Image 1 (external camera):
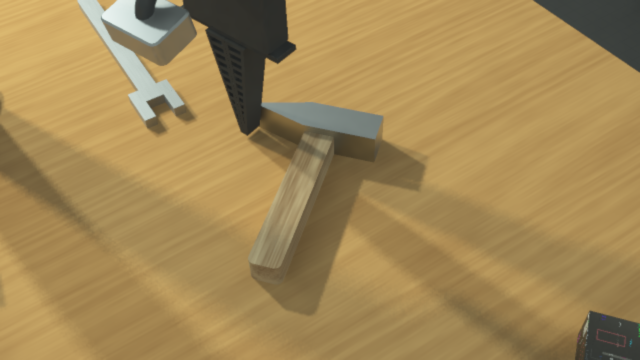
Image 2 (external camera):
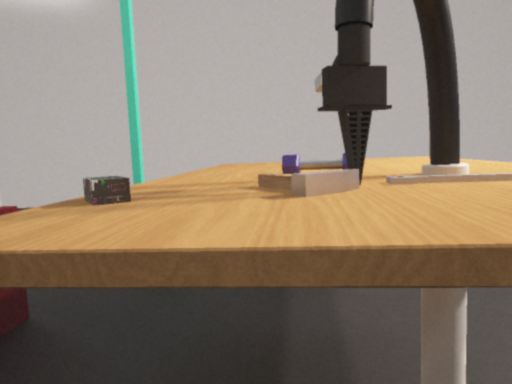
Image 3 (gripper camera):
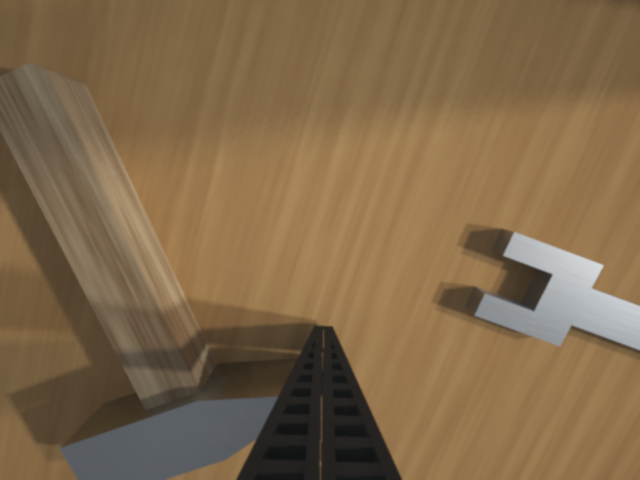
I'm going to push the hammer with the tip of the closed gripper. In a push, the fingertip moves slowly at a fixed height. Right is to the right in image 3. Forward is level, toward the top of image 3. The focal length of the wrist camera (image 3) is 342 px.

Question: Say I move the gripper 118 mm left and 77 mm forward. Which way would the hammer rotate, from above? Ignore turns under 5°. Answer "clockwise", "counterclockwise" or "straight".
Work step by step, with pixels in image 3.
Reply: The push goes from (323, 342) to (67, 184).
In image 3, it goes mostly left.
The center of mass is at (180, 407). Projected to the push's height, it's at (188, 394).
The push's line passes above the center of mass.
Pushing left, above the center of mass, turns it counterclockwise.
Answer: counterclockwise
